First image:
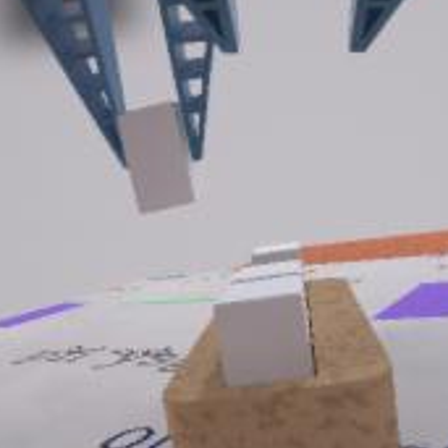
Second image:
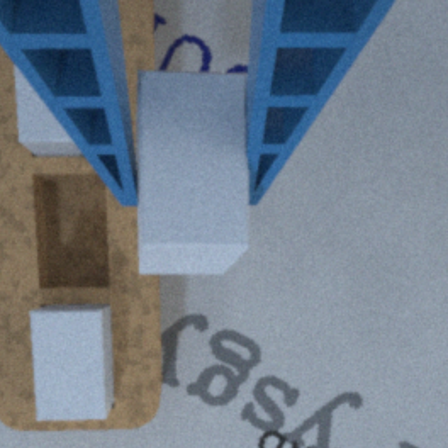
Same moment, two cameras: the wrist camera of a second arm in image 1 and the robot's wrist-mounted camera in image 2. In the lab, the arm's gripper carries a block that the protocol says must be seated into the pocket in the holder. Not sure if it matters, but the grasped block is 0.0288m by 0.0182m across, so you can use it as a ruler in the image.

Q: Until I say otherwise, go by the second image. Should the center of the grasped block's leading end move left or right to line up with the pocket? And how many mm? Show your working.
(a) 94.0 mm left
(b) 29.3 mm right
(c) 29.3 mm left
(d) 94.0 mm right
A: Leading end at (179,206), pocket at (71,232)
Gap along the axis ≈ 40.4 mm
Pushed straight in, it lands at (178,221)
Its miss has a component of 106.8 px right
Scale that way ≈ 3.65 px/mm
Offset = 106.8 / 3.65 = 29.3 mm
=> c

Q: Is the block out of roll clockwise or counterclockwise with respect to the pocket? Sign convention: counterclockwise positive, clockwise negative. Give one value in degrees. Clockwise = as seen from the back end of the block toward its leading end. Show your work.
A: Across its leading end, its midline runs from (139,206) to (219,207)
Matched to the pocket, that would run from (139,206) to (219,207)
So it's rolled about 0°
=> 0

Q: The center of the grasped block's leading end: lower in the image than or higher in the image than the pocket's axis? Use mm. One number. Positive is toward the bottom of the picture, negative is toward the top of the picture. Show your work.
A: Leading end at (179,206), pocket at (71,232)
Gap along the axis ≈ 40.4 mm
Pushed straight in, it lands at (178,221)
Its miss has a component of 11.4 px toward the top of the picture
Scale that way ≈ 3.76 px/mm
Offset = 11.4 / 3.76 = 3.0 mm
=> -3.0

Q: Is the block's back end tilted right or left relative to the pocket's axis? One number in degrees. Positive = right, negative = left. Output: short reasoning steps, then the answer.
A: Leading end at (179,206)
30 mm back along its center line: (193,163)
If it were straight, that would be at (181,189)
The difference has a component of 12.2 px right
At about 5.91 px/mm, that's 12.2 / 5.91 = 2.1 mm
Its back end leans asin(2.1 / 30) = 4° that way, so its leading end points left
=> 4

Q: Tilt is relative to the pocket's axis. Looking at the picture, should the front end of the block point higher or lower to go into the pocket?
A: higher
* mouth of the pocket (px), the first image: (280,308)
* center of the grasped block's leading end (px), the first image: (175,201)
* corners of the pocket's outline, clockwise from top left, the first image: (254,304), (308,296), (310,312), (248,320)
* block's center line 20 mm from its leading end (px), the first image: (161,142)
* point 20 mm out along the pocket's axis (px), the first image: (271,249)
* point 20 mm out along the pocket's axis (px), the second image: (59,227)
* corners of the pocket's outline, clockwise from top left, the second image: (32,174), (105,174), (109,287), (39,288)
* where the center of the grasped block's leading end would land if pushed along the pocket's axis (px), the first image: (193,321)

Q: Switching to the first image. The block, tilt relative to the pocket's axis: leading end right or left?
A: right

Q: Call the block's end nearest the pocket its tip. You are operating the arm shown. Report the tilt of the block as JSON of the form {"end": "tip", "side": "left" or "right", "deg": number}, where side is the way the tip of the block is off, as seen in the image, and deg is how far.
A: {"end": "tip", "side": "right", "deg": 5}
